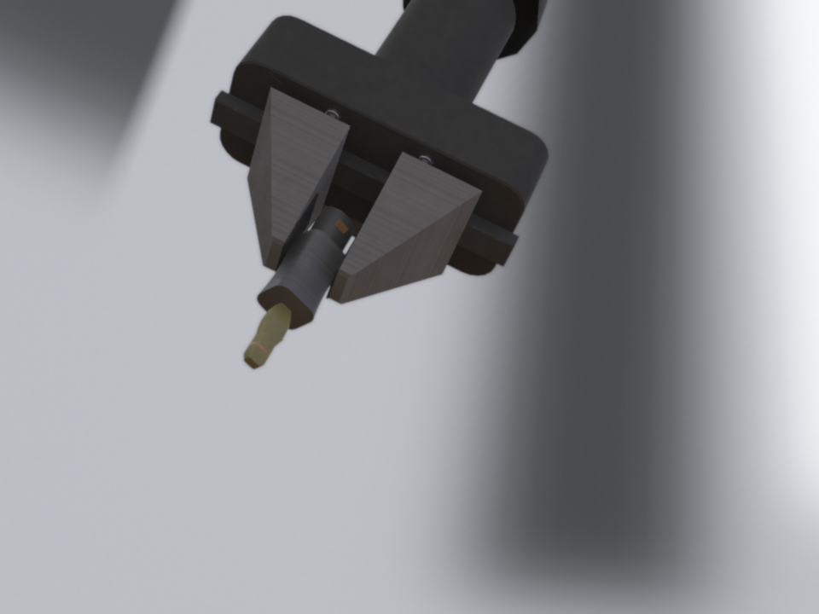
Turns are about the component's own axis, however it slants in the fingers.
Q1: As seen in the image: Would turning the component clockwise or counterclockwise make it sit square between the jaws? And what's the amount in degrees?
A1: counterclockwise, 30°
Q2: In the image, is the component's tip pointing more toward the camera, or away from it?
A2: toward
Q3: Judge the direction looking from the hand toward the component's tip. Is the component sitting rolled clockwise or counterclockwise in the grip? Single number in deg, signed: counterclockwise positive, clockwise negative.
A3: 30
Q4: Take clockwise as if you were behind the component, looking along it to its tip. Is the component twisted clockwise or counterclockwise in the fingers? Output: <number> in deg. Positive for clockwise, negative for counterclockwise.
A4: -30
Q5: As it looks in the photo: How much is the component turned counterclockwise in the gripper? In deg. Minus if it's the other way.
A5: -30
